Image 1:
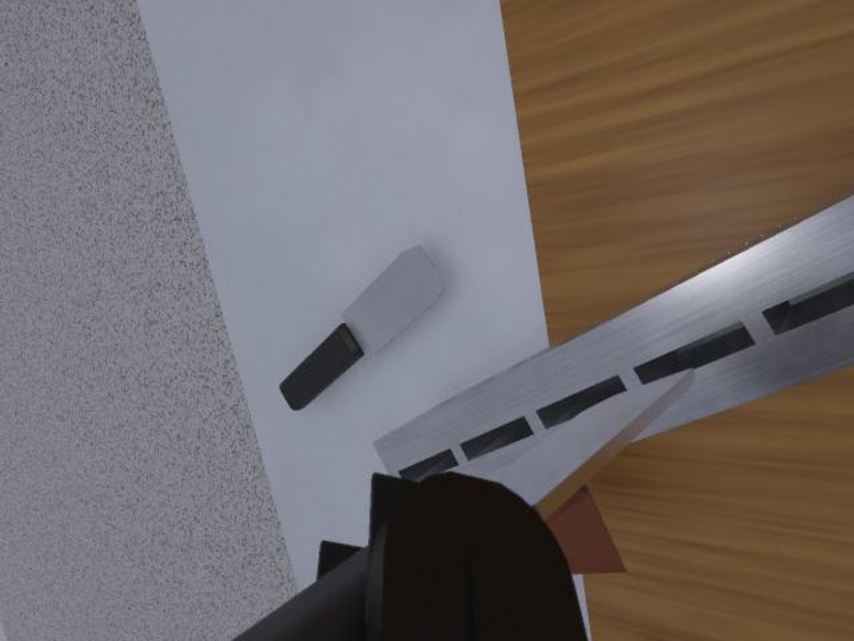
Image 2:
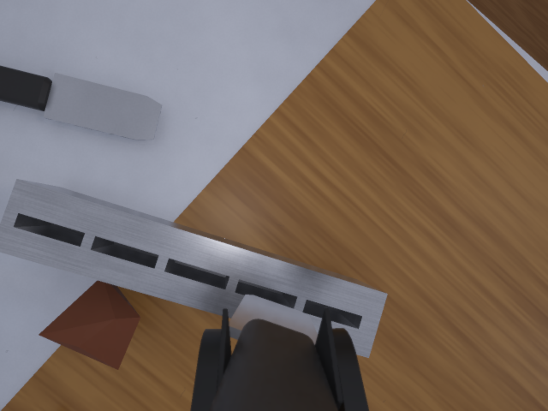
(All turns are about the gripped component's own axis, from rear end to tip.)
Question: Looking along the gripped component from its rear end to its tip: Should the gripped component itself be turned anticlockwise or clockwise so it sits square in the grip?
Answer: Anticlockwise
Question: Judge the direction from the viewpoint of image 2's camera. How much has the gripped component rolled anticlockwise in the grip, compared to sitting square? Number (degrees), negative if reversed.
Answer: -18
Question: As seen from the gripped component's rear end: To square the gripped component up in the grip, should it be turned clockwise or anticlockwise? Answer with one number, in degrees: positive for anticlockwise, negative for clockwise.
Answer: 18
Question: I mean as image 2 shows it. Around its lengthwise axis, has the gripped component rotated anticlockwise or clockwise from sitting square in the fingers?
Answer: Clockwise
